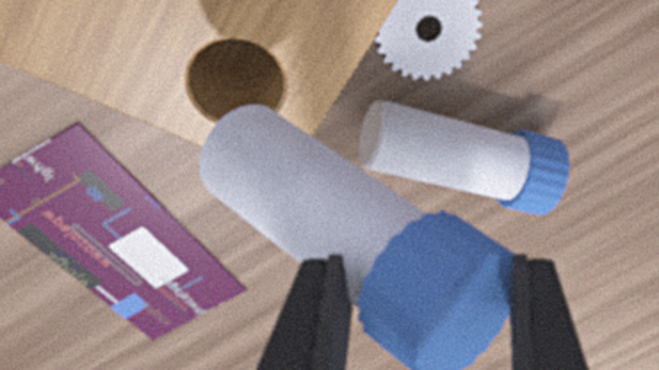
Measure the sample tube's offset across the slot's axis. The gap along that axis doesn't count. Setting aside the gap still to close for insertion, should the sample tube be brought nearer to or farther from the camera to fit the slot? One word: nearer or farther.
farther
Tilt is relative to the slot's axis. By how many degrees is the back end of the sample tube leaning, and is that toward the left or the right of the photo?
32.2°, toward the right.
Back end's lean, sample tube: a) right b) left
a
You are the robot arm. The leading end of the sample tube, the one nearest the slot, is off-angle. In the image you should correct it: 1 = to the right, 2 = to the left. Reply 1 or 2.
1
